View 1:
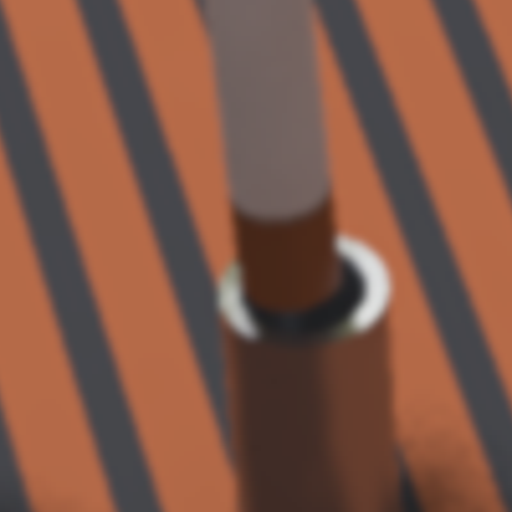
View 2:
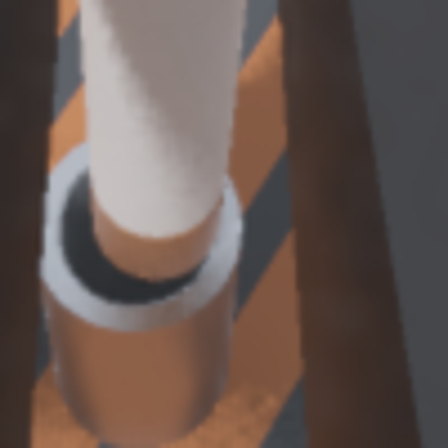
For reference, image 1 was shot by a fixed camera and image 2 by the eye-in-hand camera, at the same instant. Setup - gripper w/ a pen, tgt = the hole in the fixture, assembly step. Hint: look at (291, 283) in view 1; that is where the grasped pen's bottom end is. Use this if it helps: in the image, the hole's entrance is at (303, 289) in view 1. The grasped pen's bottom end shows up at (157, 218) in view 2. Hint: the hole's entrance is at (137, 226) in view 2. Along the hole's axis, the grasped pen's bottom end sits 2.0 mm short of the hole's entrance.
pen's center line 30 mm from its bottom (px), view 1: (264, 55)
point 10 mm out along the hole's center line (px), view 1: (298, 216)
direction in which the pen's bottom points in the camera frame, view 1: [0.00, 0.76, 0.66]
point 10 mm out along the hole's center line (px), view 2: (135, 186)
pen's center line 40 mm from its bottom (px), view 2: (161, 46)
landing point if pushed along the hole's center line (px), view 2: (157, 226)
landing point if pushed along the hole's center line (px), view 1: (292, 297)
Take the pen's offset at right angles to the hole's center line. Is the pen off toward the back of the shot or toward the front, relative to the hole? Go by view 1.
Toward the front
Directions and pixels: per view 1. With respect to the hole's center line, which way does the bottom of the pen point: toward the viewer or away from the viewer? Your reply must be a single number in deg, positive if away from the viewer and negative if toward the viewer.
-1
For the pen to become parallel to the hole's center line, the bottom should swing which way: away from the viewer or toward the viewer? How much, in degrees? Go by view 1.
away, 1°
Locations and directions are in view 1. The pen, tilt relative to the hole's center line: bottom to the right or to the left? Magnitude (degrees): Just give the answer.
right, 2°
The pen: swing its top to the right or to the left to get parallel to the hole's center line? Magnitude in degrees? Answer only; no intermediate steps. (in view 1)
right, 2°
